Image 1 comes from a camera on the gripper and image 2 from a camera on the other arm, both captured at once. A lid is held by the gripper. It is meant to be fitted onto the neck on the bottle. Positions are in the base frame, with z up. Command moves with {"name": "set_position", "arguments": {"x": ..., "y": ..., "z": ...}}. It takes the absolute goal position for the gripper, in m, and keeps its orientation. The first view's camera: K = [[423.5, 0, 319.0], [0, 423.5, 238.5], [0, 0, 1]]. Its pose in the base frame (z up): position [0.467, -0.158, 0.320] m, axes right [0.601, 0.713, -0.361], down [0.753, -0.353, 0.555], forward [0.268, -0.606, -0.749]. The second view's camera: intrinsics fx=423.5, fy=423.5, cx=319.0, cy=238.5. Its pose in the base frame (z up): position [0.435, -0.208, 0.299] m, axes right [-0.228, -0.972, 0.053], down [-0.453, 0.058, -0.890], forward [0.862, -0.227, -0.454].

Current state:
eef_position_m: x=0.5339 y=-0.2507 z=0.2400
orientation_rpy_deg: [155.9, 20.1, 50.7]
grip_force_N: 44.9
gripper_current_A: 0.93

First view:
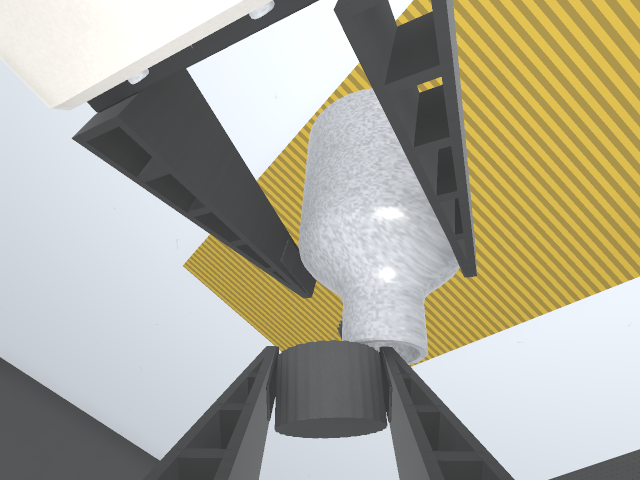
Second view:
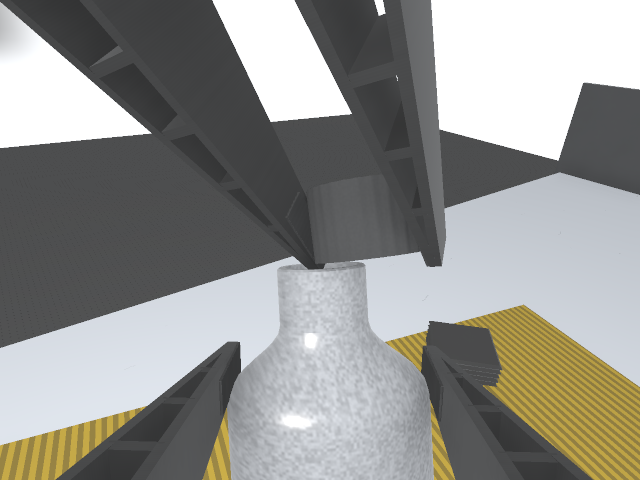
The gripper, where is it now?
x=0.5339 y=-0.2507 z=0.2400

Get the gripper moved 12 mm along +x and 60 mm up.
{"name": "set_position", "arguments": {"x": 0.5459, "y": -0.2507, "z": 0.3000}}

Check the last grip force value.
44.9 N

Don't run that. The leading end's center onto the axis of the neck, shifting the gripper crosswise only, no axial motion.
{"name": "set_position", "arguments": {"x": 0.5459, "y": -0.2392, "z": 0.2341}}
